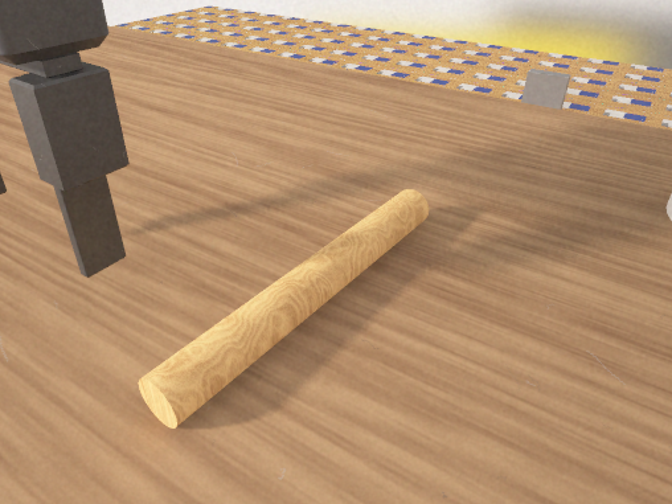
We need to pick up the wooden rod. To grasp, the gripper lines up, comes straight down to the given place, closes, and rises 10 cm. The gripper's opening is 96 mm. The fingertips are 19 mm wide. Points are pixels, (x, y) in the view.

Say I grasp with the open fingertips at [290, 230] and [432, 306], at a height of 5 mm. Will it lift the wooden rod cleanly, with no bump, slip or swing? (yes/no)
yes
